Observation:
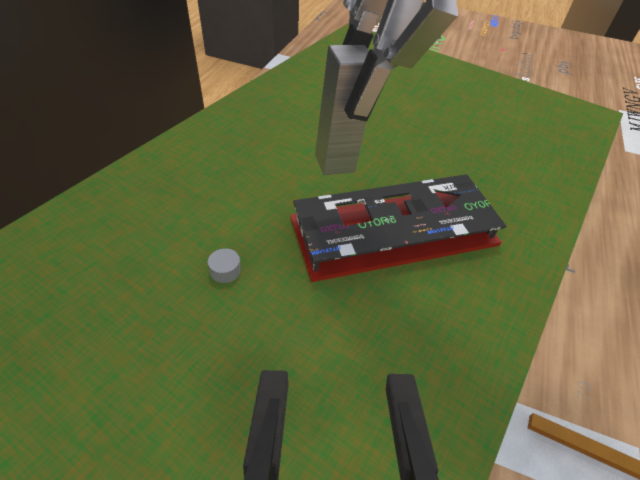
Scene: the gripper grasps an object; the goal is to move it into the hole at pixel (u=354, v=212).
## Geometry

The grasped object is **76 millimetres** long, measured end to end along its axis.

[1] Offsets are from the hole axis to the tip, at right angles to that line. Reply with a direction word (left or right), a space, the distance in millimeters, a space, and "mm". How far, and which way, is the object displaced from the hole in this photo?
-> left 18 mm

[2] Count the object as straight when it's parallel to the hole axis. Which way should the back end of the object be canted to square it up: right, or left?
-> It should be canted left.
